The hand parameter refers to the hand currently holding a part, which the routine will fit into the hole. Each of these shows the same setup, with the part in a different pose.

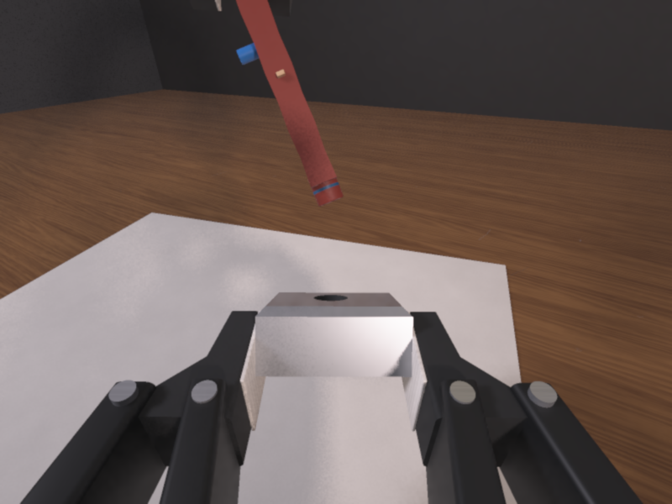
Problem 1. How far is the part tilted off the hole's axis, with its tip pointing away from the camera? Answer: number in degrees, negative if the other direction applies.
3
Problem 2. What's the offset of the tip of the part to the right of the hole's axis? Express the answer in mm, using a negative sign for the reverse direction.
0.1
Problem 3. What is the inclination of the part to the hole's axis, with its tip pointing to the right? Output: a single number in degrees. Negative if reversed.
22
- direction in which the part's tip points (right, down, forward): [0.37, 0.92, 0.10]

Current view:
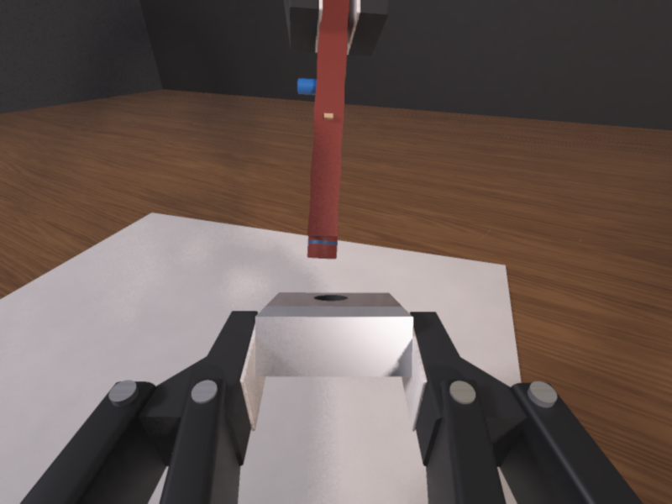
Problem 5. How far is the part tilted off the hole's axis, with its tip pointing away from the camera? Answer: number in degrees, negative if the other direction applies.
-5
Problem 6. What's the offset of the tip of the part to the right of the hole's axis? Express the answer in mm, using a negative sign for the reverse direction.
-2.3
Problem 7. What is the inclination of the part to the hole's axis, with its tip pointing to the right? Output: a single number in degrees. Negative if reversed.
-3
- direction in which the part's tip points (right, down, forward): [-0.05, 1.00, -0.05]

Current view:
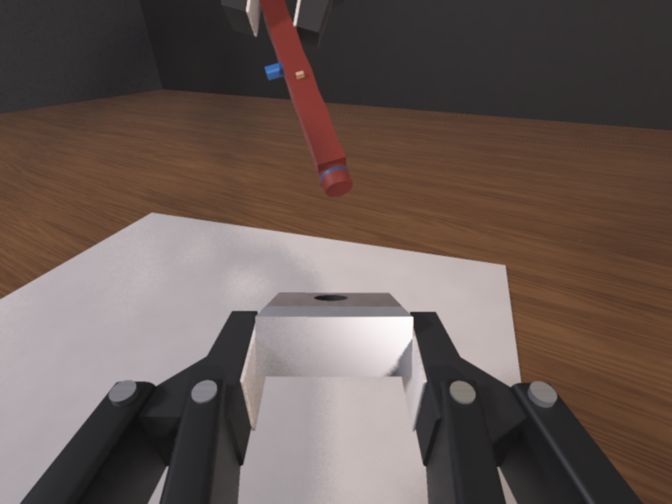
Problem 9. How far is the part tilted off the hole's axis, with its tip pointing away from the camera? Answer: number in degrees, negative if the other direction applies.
-24
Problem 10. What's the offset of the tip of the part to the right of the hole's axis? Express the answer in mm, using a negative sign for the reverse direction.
2.1
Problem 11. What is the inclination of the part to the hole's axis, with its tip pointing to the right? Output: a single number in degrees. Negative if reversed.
18
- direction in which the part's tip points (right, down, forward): [0.30, 0.89, -0.34]

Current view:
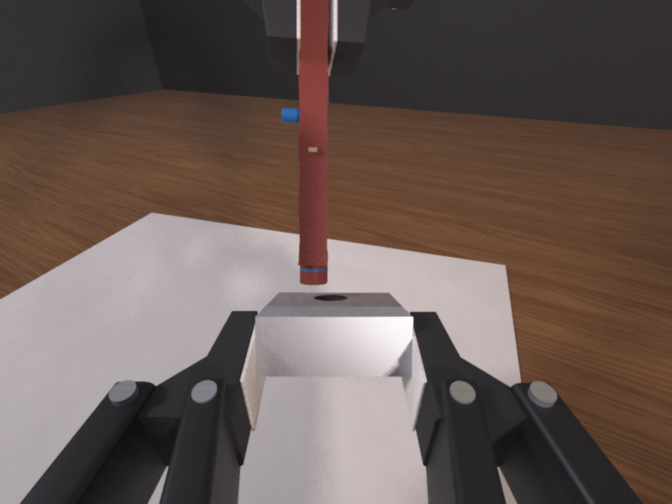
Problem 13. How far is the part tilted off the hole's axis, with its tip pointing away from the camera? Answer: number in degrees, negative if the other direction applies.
0
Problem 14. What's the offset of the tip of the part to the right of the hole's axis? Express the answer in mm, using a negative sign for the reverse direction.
-4.6
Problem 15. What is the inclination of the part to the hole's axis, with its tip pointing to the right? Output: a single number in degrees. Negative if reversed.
0
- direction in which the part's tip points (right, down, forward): [-0.01, 1.00, 0.06]

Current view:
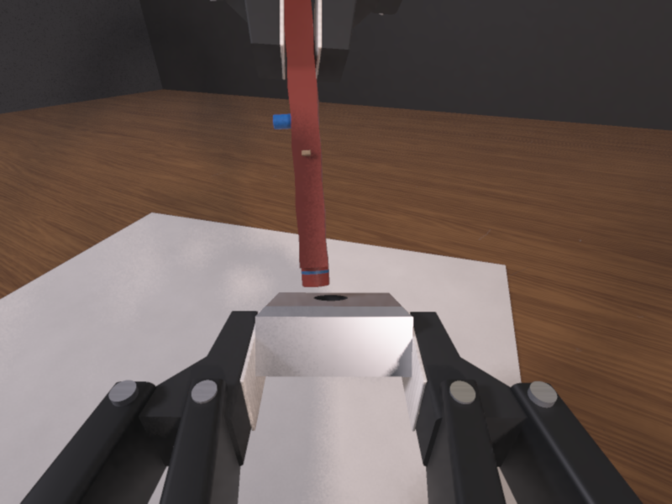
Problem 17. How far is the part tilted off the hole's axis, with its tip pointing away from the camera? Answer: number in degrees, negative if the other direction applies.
-1
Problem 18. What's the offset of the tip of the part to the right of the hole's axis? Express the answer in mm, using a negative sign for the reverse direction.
-4.0
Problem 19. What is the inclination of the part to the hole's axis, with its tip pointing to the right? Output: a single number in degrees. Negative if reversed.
4
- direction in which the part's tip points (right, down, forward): [0.06, 1.00, 0.03]

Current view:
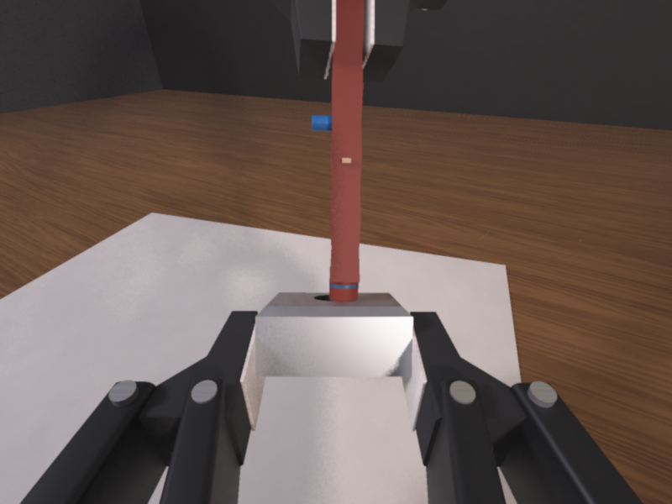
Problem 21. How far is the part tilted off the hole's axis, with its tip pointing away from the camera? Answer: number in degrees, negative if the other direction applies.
2
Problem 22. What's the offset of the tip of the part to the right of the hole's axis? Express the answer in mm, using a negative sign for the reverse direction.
3.4
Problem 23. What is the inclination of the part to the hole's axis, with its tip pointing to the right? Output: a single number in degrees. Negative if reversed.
0
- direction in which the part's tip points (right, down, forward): [-0.01, 1.00, 0.08]

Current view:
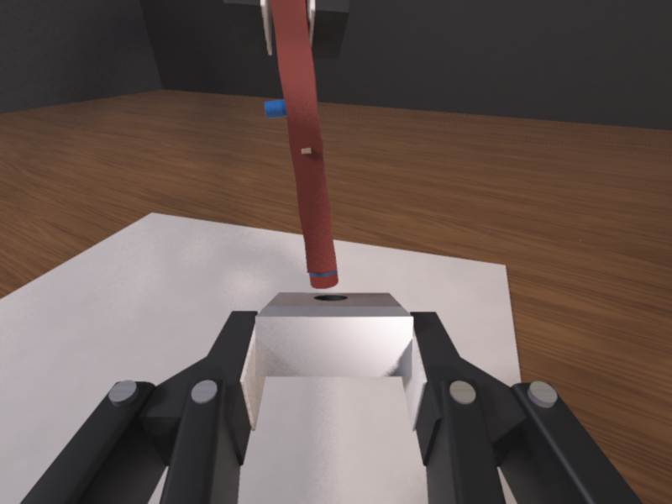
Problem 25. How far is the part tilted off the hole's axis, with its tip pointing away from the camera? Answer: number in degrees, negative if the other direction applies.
13
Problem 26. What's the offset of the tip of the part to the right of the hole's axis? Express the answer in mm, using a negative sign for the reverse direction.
-1.6
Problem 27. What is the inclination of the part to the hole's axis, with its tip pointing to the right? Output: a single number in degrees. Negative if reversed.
7
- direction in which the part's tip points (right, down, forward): [0.11, 0.96, 0.28]

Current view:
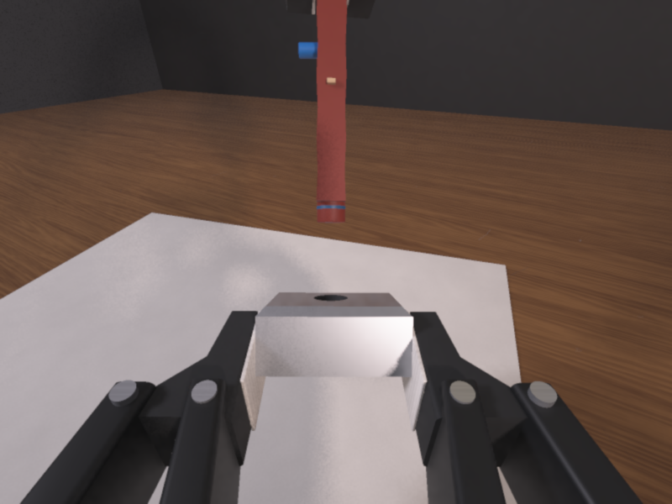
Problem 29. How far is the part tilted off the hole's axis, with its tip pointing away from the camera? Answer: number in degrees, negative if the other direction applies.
0
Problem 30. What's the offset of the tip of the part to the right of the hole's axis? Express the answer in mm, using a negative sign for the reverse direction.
0.0
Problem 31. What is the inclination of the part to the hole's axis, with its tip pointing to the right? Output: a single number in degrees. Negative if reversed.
0
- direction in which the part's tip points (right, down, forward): [-0.01, 1.00, 0.05]
